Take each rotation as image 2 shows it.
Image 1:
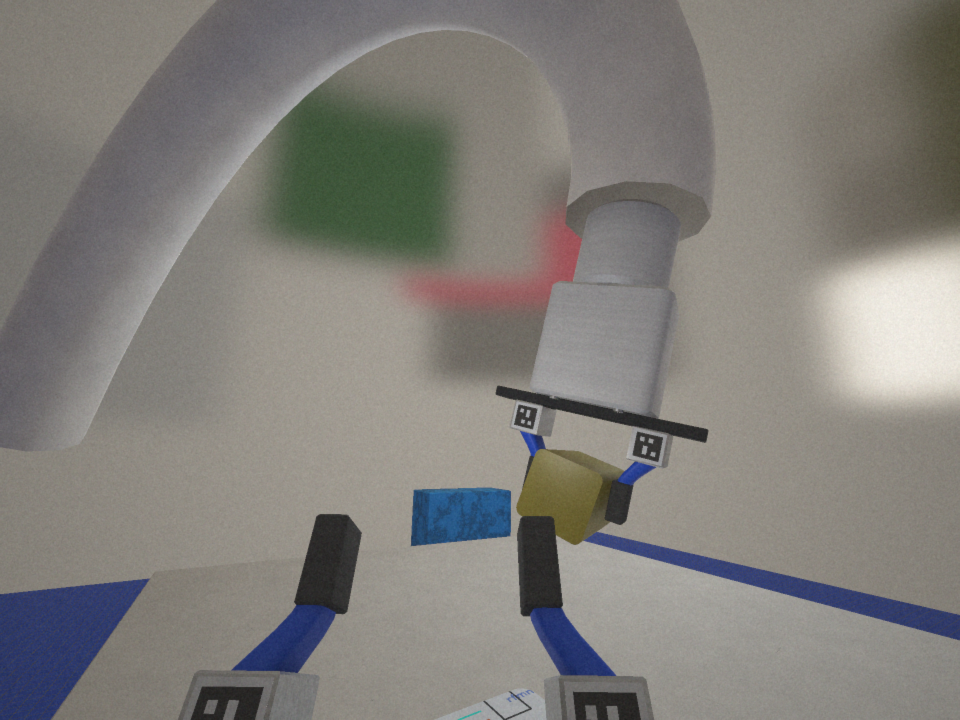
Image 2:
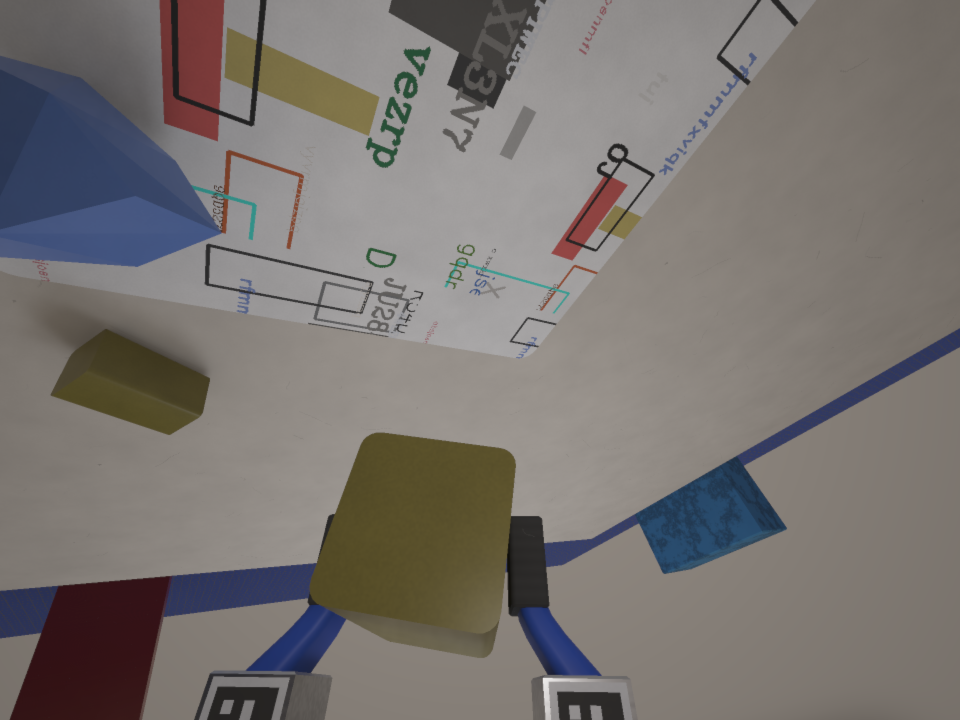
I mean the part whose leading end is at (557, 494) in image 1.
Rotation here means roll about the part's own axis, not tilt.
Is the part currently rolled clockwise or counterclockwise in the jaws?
Clockwise
